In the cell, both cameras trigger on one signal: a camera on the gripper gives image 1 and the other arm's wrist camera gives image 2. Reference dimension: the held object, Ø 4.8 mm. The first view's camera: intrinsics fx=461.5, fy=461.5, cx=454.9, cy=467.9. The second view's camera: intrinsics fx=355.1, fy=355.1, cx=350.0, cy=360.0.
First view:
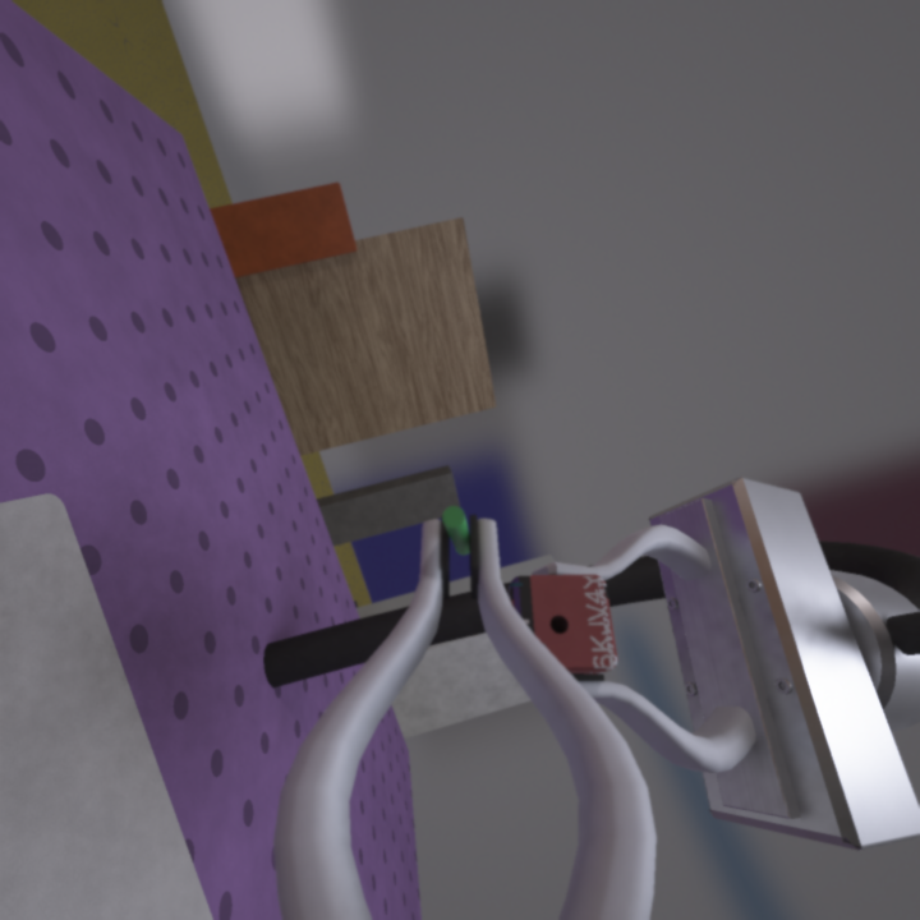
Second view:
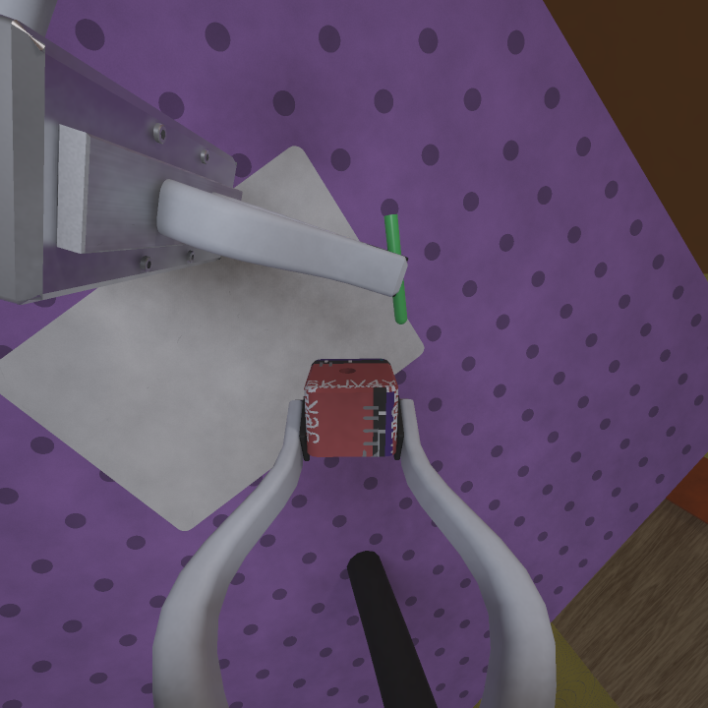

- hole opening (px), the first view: (559, 624)
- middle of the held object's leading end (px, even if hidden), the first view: (463, 548)
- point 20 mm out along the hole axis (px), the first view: (571, 612)
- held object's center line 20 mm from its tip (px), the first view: (459, 534)
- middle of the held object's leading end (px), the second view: (401, 324)
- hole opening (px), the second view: (347, 370)
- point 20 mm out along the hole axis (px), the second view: (346, 308)
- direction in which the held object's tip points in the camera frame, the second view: [0.14, 0.95, 0.28]
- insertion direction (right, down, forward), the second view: [0.01, 0.95, 0.30]
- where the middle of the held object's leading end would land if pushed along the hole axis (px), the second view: (400, 347)
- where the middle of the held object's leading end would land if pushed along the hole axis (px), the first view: (465, 556)
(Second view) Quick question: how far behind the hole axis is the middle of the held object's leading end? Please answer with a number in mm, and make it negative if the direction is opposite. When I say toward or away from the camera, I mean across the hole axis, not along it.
28.8
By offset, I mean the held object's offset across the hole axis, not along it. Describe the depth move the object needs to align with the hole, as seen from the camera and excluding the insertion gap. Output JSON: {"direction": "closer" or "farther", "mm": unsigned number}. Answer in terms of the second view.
{"direction": "closer", "mm": 28.8}
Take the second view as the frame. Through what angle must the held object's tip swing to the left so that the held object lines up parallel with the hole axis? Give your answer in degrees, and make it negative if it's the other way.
8
